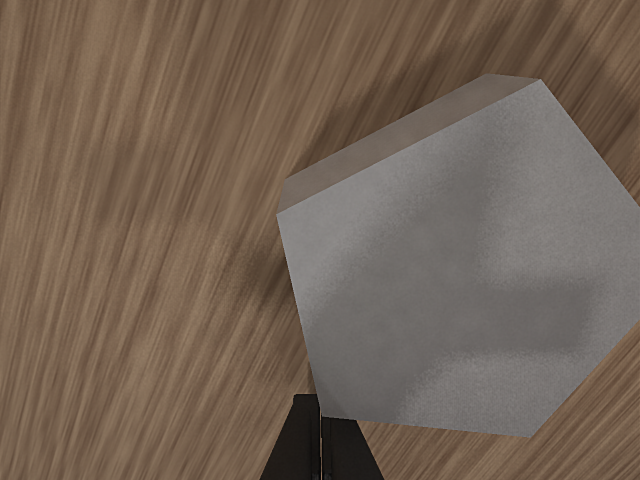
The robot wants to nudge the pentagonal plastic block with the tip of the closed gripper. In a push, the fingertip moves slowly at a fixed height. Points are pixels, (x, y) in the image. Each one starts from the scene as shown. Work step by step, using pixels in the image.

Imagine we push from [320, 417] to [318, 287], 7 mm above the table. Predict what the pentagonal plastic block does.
Center of mass: [451, 273]
Looking along the push, its line passes 28 mm left of the center of mass.
Pushing on the left turns it clockwise.
Answer: It slides, and turns clockwise by about 30° (seen from above).

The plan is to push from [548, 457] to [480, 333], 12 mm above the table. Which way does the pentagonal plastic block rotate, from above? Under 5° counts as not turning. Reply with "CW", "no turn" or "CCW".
Center of mass: [451, 273]
Looking along the push, its line passes 1 mm left of the center of mass.
That leaves almost no lever to turn it.
Answer: no turn
